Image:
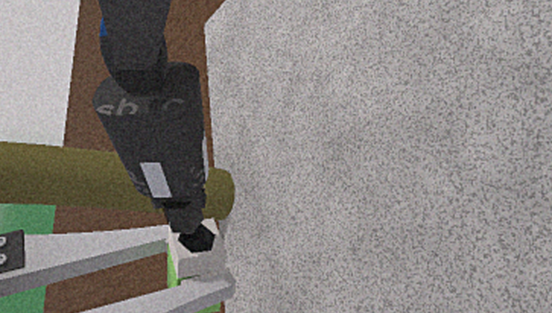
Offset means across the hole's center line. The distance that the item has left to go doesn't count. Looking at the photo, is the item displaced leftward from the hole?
Yes
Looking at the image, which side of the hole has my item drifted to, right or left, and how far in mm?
Left, 4.3 mm
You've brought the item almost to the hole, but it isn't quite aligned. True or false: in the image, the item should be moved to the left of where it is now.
False
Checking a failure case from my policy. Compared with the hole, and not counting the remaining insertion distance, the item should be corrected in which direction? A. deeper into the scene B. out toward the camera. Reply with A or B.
A
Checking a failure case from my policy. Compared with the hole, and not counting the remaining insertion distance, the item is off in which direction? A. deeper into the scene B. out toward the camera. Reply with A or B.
B
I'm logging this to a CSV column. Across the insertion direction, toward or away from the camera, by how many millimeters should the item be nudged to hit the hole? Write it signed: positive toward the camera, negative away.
-1.7
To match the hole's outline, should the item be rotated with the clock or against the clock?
against
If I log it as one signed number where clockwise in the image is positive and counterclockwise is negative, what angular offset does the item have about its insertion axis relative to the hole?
21.7°
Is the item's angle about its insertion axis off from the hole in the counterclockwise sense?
No.
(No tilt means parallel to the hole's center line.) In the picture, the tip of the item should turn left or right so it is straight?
left
